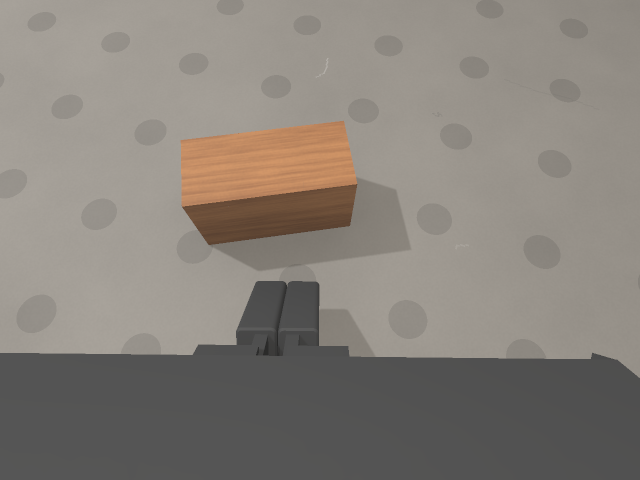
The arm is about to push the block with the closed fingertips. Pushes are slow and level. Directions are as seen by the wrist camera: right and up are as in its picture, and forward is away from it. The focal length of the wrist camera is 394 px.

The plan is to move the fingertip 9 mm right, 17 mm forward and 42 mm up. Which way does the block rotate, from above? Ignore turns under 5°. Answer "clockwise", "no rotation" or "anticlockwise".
anticlockwise

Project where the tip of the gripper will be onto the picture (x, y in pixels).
[316, 183]
